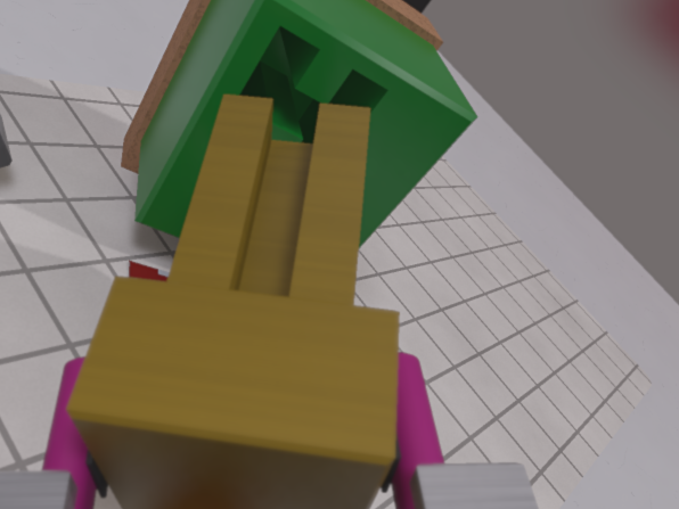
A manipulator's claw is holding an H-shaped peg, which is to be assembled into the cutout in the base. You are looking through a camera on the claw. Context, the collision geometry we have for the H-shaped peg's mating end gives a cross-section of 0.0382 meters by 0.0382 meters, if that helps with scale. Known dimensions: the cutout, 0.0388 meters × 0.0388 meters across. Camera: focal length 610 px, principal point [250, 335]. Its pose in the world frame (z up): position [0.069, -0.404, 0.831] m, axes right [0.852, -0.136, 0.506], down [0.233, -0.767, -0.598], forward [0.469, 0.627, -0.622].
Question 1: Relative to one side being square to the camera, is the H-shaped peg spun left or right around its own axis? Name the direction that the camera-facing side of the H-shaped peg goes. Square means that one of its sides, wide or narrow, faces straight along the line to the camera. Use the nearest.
Left

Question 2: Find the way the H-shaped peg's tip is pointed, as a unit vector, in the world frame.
[0.20, 0.95, 0.23]

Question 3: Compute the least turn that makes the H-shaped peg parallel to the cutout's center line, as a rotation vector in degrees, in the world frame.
[-13, 1, 8]

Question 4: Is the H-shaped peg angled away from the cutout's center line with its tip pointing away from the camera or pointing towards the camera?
Towards

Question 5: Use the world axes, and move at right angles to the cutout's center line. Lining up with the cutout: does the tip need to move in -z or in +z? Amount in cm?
+z, 0.4 cm

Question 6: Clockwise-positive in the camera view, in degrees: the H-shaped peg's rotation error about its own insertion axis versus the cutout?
-30.5°

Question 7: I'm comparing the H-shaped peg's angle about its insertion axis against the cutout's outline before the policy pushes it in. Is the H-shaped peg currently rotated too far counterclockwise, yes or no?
Yes.

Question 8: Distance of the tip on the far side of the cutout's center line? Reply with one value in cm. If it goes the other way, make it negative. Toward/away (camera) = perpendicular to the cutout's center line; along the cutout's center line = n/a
0.0

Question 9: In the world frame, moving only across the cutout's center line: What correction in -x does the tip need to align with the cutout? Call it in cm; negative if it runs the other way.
-0.3

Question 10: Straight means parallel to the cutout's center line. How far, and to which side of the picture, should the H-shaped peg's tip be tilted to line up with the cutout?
15.0° to the left

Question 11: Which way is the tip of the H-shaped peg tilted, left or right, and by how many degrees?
Right, 15.0 degrees
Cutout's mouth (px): [299, 114]
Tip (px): [292, 159]
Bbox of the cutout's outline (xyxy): [213, 33, 388, 181]
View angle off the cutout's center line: 30.0°
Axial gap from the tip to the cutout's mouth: 2.2 cm
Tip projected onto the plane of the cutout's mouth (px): [283, 120]
